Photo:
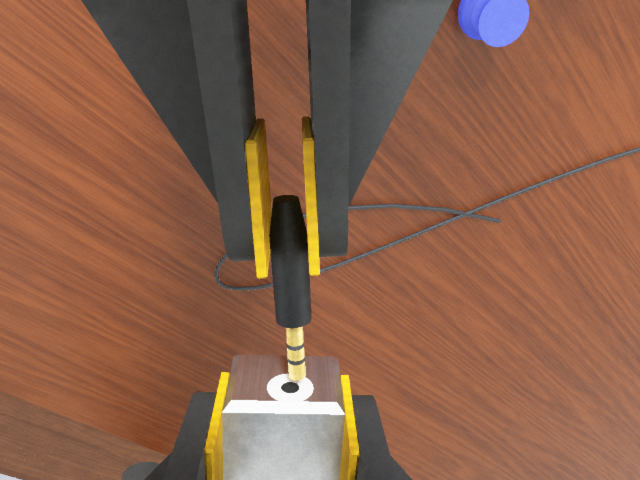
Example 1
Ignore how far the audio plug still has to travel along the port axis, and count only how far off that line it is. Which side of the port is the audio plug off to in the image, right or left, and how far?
Right, 1 mm
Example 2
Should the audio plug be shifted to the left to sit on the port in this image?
Yes
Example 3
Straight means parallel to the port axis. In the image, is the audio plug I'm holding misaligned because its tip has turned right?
Yes
